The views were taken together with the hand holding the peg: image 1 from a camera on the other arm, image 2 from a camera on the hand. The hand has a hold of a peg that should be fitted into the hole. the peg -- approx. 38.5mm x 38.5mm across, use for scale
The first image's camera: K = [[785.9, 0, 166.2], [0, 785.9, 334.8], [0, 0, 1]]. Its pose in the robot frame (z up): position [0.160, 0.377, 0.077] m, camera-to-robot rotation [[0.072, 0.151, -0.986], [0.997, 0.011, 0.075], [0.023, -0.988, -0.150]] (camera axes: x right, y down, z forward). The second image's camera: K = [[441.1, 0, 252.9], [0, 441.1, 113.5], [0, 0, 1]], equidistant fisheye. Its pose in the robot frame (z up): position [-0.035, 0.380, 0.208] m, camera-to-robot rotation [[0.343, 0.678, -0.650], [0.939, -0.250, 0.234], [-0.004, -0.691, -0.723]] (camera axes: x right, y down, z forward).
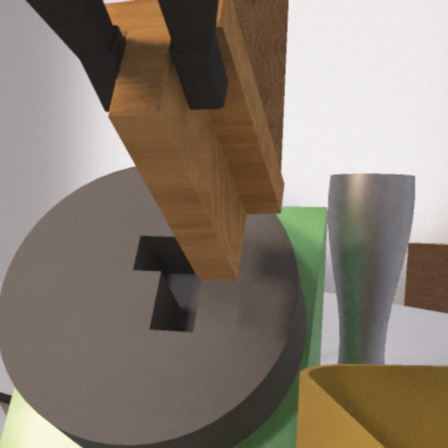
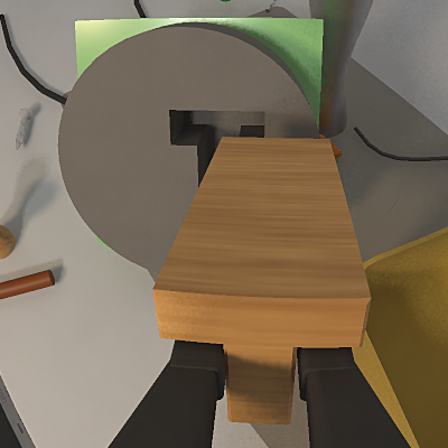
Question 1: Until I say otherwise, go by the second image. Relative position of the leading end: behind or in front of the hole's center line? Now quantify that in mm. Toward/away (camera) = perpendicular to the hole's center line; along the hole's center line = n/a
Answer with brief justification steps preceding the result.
The second image: leading end at (275, 186), hole at (217, 156)
The first image: leading end at (225, 232), hole at (180, 282)
Let g be the gap along the axis, d the offset away from the second image's camera, and s the offset to the right in the second image
s ≈ 25.1 mm
In the second image it looks 4.6 mm out along the axis: 0.37 g + 0.92 d - 0.16 s = 4.6
In the first image it looks 8.6 mm out along the axis: 0.51 g - 0.66 d - 0.56 s = 8.6
Solving: g = 37.2 mm, d = -5.6 mm
Answer: In front, 5.6 mm
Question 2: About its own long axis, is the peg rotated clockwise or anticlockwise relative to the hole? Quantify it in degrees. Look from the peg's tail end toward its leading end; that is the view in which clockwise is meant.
Anticlockwise, 1°
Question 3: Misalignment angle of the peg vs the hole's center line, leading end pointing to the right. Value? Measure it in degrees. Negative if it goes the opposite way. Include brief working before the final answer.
Leading end at (275, 186)
50 mm back along its center line: (269, 261)
If it were straight, that would be at (278, 261)
The difference has a component of 8.9 px to the left
At about 3.68 px/mm, that's 8.9 / 3.68 = 2.4 mm
Its tail end leans asin(2.4 / 50) = 3° that way, so its leading end points to the right
Answer: 3
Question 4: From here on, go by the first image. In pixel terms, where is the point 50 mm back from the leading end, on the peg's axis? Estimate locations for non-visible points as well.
(188, 147)
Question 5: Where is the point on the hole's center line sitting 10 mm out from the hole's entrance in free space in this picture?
(174, 271)
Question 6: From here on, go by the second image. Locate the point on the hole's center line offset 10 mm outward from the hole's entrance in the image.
(214, 164)
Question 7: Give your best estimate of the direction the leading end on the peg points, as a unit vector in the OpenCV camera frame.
[0.08, -0.26, 0.96]
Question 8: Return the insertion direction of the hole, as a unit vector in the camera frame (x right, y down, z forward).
[0.03, -0.26, 0.97]
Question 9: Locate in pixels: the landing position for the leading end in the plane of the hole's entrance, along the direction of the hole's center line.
(273, 151)
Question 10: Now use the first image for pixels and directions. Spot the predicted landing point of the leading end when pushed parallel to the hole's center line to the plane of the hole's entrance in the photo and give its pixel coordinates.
(242, 280)
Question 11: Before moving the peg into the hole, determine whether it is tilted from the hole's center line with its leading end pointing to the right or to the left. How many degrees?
Right, 2°
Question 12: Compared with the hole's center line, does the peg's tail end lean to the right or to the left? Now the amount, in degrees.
Left, 2°
